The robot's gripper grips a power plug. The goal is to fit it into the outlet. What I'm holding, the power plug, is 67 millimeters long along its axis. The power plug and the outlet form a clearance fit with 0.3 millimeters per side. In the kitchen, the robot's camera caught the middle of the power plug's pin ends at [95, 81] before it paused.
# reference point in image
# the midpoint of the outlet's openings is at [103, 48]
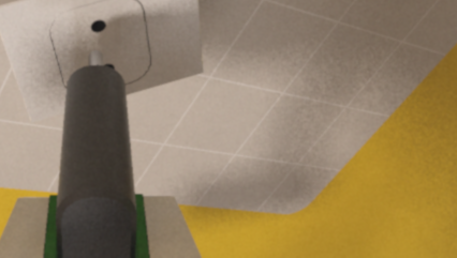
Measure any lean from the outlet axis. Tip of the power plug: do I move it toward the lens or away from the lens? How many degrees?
Toward the lens, 13°

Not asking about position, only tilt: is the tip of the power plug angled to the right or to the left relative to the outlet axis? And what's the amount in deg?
10° right

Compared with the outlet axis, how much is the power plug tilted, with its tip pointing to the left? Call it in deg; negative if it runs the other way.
-10

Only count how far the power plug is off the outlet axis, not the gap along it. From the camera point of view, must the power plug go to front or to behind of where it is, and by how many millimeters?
To front, 3.2 mm

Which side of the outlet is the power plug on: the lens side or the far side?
the far side

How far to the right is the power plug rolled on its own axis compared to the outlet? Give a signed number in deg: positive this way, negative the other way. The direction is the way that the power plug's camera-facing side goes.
11
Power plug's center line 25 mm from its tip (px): [96, 132]
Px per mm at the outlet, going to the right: 3.1

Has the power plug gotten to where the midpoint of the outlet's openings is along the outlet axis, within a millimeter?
No
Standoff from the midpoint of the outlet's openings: 10.1 mm
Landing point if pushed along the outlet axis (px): [89, 61]
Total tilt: 16°
